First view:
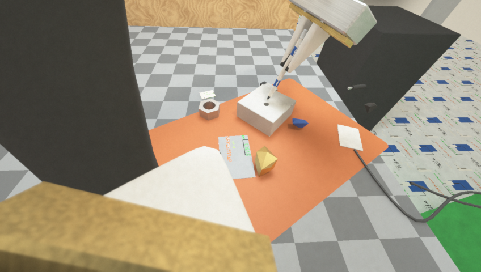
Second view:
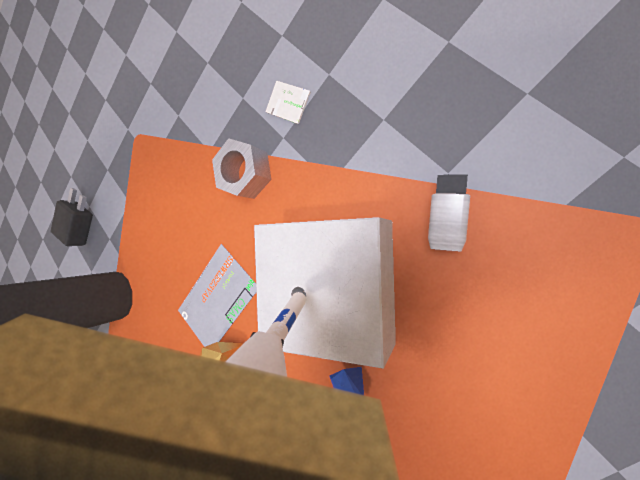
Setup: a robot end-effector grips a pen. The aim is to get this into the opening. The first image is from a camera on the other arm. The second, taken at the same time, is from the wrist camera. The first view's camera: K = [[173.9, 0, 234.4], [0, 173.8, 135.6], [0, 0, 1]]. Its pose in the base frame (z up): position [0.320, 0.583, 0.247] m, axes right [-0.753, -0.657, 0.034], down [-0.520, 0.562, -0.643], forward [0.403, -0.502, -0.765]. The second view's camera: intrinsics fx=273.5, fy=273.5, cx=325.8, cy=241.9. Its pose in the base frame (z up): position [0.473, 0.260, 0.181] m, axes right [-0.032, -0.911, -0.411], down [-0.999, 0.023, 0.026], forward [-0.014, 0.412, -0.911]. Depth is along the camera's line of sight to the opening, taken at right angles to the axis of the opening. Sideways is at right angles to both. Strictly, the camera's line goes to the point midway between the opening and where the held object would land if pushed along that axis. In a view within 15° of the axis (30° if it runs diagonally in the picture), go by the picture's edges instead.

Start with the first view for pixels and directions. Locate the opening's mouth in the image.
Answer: (266, 104)
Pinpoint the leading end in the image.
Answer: (267, 100)
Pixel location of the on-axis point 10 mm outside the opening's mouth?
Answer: (267, 99)
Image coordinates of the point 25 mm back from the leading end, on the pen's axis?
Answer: (273, 89)
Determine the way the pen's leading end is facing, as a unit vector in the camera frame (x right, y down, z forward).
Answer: [-0.33, 0.66, 0.67]
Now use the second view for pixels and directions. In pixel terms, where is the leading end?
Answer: (303, 291)
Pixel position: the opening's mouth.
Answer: (298, 295)
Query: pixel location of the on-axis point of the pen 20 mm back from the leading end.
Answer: (294, 305)
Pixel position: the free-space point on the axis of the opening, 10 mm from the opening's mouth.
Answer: (289, 298)
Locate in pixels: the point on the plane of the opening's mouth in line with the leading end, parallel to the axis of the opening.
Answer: (307, 290)
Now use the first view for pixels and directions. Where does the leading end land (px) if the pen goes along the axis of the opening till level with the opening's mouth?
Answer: (266, 101)
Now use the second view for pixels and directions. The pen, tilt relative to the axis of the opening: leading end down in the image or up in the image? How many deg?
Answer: 15° up
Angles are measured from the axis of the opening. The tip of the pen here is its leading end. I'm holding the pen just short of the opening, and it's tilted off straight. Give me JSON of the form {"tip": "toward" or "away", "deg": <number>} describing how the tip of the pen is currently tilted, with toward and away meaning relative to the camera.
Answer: {"tip": "away", "deg": 10}
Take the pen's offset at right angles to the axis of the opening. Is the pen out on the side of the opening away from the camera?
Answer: No
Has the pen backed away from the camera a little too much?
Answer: No
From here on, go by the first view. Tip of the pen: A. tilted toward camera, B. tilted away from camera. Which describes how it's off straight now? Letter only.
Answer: A
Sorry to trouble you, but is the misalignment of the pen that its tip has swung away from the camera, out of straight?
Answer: No
